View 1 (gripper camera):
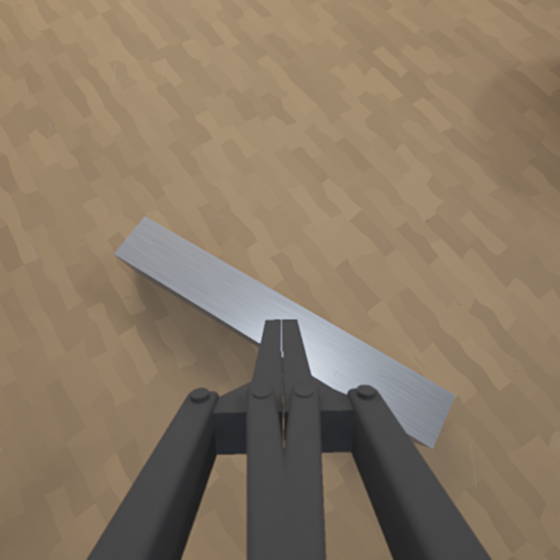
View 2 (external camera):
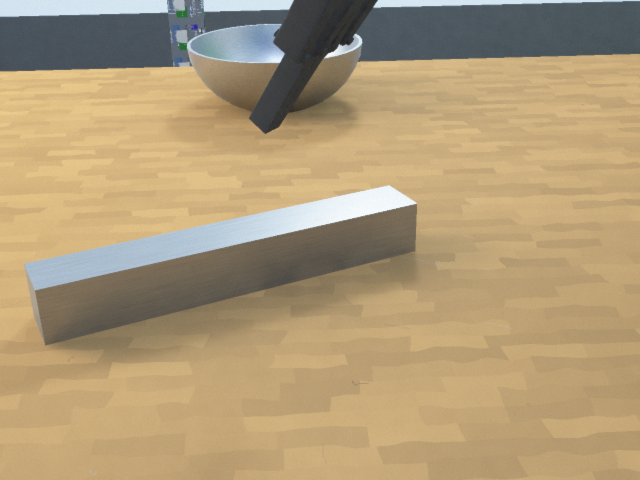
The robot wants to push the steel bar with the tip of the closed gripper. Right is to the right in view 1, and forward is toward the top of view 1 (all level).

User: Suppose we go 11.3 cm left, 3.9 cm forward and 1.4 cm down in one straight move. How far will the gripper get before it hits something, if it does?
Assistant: All the way
